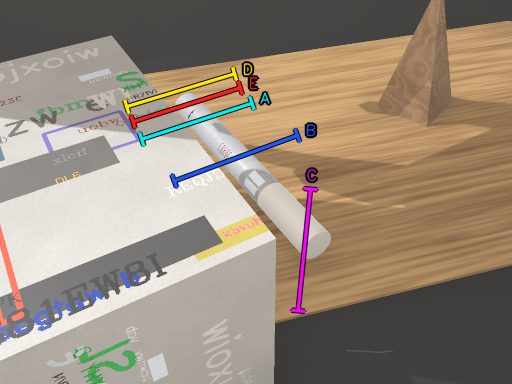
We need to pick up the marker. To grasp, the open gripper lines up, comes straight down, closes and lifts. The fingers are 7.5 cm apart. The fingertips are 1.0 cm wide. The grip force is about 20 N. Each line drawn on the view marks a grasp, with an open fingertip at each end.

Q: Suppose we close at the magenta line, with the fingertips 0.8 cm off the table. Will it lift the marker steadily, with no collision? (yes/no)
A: no
